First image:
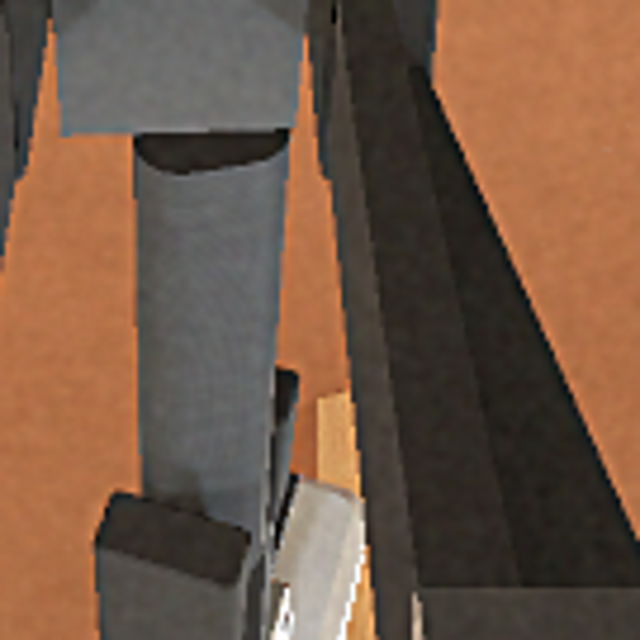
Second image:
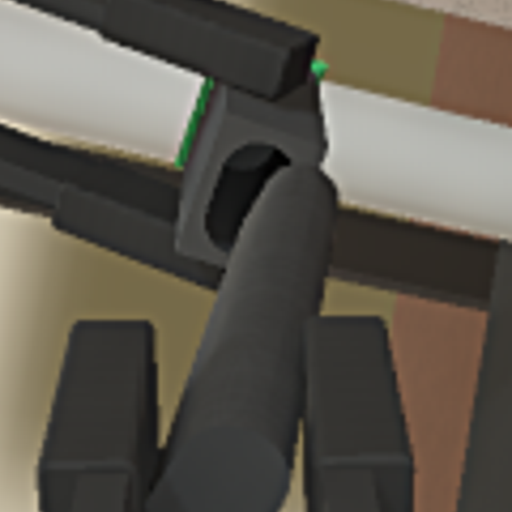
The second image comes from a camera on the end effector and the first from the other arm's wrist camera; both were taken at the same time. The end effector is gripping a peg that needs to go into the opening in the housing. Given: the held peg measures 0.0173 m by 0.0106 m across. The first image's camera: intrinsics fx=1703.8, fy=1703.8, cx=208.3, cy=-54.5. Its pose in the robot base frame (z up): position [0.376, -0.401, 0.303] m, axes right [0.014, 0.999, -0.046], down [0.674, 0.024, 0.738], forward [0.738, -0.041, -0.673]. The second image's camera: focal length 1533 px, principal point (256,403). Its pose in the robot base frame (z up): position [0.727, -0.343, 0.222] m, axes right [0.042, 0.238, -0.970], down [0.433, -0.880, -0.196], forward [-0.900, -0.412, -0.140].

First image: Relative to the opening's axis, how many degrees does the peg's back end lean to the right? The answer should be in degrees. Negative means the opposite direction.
0

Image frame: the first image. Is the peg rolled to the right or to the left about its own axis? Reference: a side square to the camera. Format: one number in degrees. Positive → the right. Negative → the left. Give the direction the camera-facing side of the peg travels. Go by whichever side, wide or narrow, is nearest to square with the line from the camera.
+15

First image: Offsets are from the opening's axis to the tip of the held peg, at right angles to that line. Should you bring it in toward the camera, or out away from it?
In toward the camera

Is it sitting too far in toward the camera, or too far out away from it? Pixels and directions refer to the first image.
Too far out away from it

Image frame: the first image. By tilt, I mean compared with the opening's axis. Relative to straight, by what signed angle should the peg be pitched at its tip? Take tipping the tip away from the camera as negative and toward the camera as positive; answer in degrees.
+7°

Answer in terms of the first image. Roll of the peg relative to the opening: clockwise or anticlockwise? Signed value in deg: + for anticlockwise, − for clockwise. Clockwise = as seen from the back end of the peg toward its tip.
-10

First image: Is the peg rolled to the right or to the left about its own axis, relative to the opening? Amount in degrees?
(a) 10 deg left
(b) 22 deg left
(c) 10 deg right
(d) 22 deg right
c

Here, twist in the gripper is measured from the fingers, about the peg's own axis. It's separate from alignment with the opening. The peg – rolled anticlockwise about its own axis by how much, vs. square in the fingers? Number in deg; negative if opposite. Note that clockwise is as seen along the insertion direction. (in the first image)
-31
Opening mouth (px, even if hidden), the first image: (174,68)
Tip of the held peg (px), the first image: (212,133)
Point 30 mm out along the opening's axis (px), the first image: (172,239)
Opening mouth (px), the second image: (250,200)
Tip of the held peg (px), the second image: (288,221)
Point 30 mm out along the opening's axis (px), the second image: (251,279)
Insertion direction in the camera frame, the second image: [-0.01, -0.46, 0.89]
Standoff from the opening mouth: 16.0 mm
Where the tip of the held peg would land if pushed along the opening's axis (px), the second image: (286,183)
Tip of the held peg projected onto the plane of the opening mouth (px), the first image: (215,37)

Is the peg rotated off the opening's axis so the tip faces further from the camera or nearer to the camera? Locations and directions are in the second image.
Further
